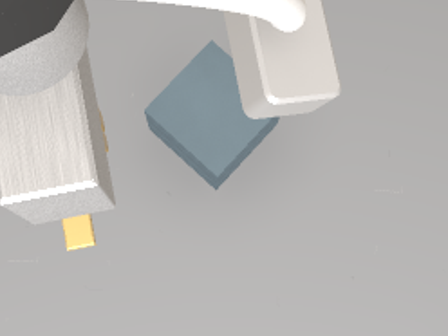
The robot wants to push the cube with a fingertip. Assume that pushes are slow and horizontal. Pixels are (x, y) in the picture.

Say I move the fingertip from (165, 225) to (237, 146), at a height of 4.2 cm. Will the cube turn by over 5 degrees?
Yes
